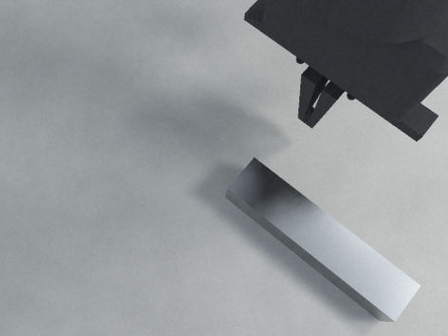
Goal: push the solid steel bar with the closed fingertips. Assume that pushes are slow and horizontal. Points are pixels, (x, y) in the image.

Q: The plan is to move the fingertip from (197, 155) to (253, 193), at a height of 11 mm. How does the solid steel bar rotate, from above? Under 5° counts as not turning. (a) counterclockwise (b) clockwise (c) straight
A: c
